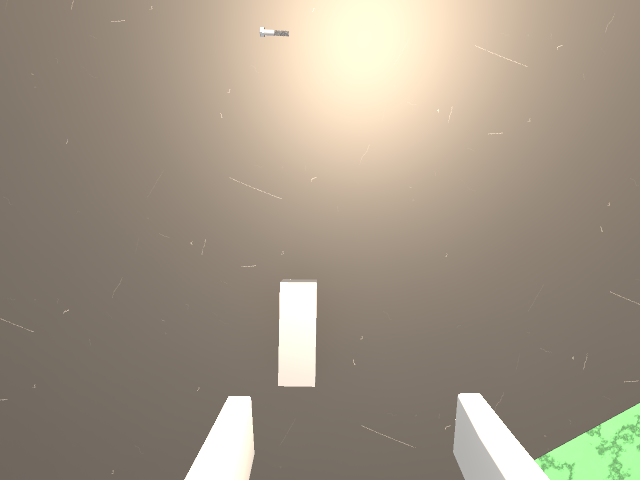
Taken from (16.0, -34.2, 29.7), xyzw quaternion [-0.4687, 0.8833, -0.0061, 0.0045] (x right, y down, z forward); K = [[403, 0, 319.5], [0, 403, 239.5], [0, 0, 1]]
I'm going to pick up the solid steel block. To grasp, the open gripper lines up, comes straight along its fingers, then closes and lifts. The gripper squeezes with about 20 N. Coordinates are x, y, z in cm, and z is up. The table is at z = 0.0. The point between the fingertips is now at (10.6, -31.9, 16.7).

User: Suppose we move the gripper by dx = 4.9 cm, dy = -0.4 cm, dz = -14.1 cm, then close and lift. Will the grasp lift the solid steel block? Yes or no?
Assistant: No

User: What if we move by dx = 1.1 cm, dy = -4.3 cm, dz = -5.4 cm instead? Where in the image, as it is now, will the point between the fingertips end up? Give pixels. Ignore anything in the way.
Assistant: (409, 299)

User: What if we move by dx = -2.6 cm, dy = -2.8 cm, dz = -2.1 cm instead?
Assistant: (451, 417)

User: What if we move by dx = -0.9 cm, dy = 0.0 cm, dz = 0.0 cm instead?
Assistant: (370, 450)

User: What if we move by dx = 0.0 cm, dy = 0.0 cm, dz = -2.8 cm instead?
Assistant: (348, 393)
